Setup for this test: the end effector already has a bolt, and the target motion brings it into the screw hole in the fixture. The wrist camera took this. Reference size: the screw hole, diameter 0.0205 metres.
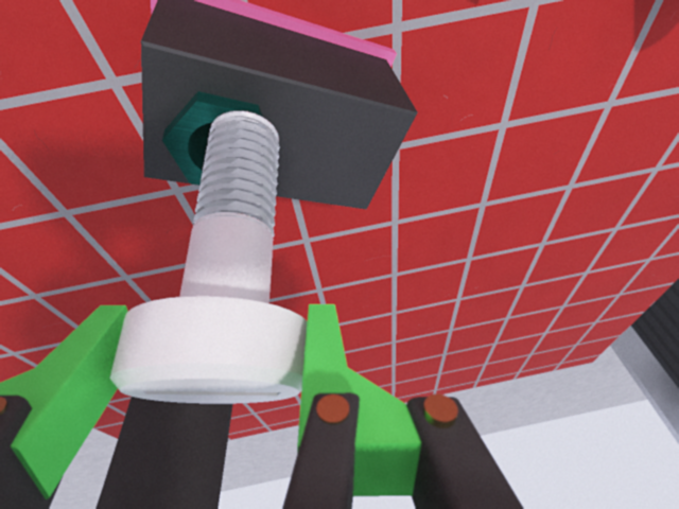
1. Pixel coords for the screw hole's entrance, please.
(222, 151)
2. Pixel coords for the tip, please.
(245, 136)
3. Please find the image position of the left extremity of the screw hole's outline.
(187, 148)
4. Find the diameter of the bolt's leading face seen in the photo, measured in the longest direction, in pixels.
65 px
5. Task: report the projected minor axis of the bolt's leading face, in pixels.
45 px
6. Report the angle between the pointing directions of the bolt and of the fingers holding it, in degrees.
33°
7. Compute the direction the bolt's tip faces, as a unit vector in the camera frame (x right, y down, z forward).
[-0.02, -0.88, 0.48]
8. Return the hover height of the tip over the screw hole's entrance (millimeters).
5.8 mm
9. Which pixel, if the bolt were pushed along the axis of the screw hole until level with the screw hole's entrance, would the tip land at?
(245, 125)
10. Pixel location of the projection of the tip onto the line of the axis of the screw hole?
(221, 162)
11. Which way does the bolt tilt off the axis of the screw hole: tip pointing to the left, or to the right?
right
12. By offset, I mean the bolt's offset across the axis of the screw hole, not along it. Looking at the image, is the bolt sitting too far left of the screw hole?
No
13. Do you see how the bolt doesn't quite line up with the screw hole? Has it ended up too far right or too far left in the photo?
It's ended up too far right.
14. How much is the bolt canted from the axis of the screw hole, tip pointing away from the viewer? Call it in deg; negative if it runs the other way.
-14
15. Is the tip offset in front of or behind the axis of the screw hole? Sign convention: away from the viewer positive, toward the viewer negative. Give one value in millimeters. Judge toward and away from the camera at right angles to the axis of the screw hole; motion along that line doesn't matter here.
-9.8
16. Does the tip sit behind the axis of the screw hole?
no
